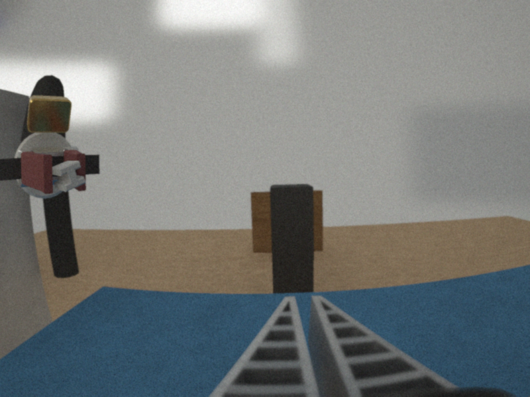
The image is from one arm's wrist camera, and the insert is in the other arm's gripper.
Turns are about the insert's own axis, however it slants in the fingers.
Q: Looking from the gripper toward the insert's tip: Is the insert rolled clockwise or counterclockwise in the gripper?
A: clockwise
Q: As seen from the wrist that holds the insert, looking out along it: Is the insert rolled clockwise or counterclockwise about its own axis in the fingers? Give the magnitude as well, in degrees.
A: clockwise, 17°
